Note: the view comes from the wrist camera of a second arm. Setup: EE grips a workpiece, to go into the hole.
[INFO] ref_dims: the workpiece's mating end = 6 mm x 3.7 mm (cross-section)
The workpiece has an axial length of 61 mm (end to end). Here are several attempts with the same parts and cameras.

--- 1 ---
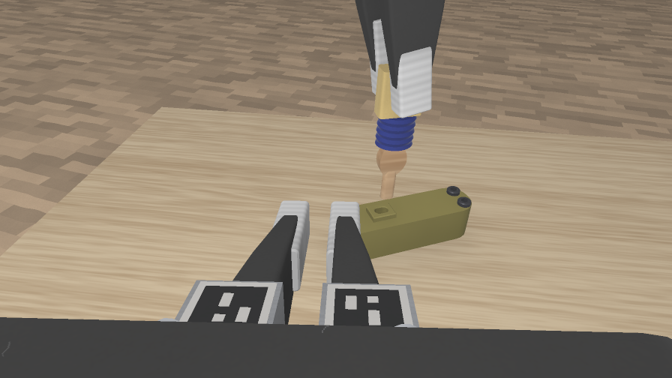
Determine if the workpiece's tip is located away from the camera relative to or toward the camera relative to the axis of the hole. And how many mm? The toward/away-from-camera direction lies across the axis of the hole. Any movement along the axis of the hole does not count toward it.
Toward, 4 mm
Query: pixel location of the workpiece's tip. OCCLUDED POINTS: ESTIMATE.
(386, 196)

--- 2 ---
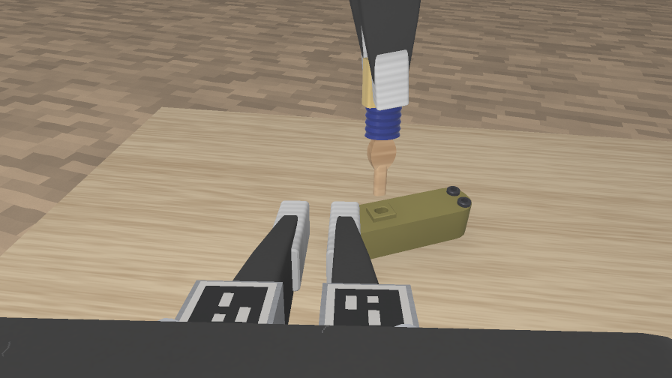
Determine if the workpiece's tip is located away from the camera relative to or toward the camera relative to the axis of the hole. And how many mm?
Toward, 1 mm
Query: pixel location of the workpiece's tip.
(379, 194)

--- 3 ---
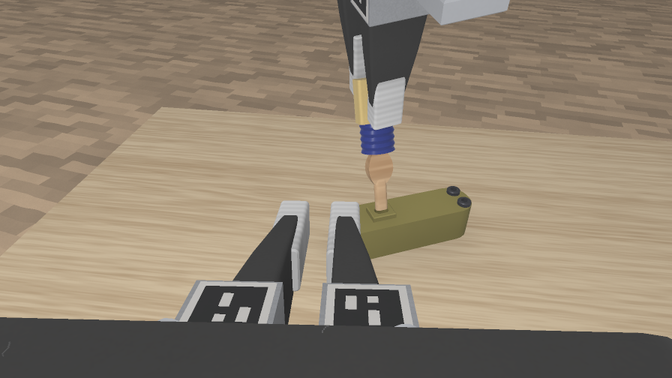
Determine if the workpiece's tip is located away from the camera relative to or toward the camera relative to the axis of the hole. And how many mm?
0 mm
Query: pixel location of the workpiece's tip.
(381, 208)

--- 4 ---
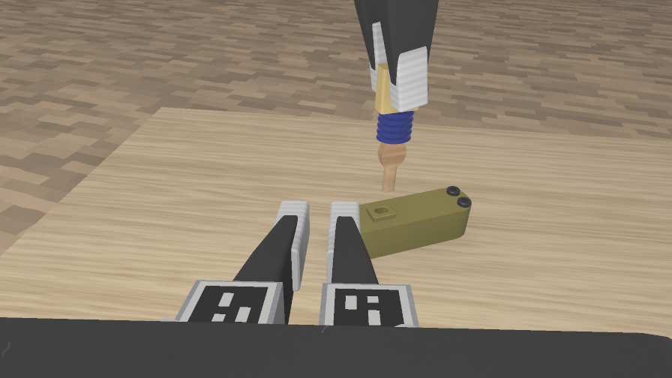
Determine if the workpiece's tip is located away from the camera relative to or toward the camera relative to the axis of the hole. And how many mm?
Away, 7 mm
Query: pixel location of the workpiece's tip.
(388, 190)

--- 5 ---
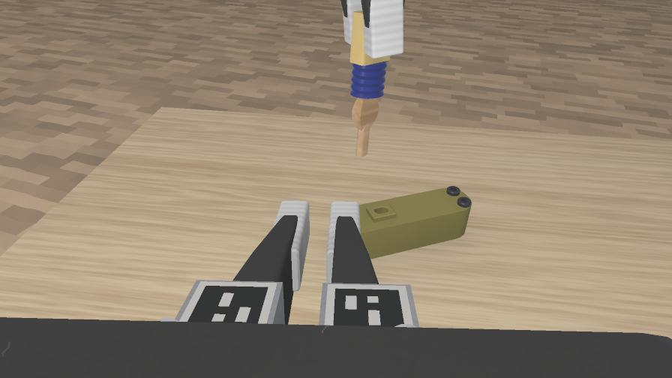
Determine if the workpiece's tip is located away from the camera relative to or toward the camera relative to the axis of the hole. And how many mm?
Away, 6 mm
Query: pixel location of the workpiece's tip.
(361, 154)

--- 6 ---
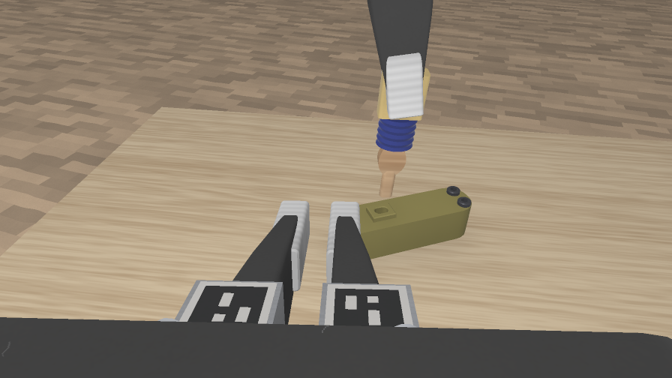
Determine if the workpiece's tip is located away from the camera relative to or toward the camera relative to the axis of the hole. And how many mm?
Away, 1 mm
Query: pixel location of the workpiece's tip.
(385, 195)

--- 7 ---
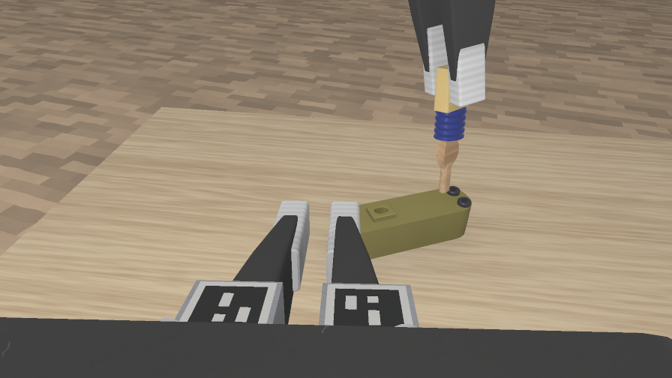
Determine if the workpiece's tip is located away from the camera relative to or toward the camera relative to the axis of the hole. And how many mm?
Away, 20 mm
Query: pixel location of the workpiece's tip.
(443, 190)

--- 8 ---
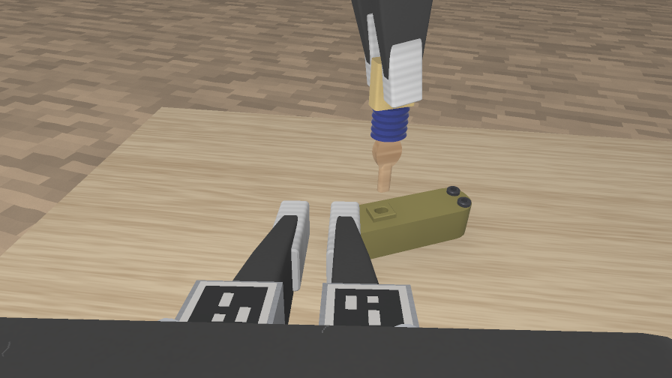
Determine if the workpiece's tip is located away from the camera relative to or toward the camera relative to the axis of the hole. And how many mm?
0 mm
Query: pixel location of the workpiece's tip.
(383, 190)
